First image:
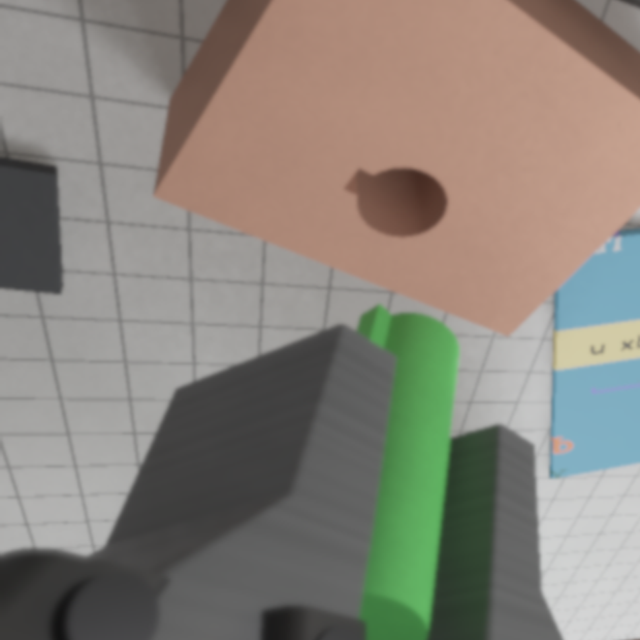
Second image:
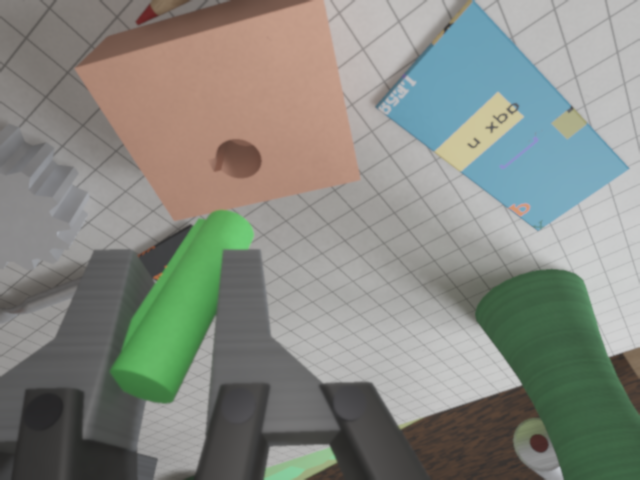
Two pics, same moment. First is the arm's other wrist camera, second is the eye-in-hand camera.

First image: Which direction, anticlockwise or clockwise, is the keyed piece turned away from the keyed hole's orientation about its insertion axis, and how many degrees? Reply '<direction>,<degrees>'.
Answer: clockwise,16
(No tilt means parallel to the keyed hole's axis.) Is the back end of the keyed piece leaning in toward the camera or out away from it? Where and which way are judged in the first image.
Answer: toward
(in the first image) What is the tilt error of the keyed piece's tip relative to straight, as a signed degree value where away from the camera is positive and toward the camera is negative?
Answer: +11°
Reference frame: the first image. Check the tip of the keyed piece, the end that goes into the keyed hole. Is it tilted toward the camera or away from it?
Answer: Away from it
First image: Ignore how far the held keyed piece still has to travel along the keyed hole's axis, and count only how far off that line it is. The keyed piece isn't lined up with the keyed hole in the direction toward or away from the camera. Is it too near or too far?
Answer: Too far
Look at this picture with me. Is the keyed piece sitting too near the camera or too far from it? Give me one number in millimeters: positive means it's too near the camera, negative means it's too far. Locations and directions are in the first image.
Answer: -1.4 mm
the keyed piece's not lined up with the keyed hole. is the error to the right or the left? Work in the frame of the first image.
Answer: to the left
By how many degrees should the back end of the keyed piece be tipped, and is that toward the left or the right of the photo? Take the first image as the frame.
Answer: 11°, toward the right.
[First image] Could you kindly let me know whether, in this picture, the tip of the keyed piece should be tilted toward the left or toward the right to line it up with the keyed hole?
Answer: The tip should be tilted toward the left.
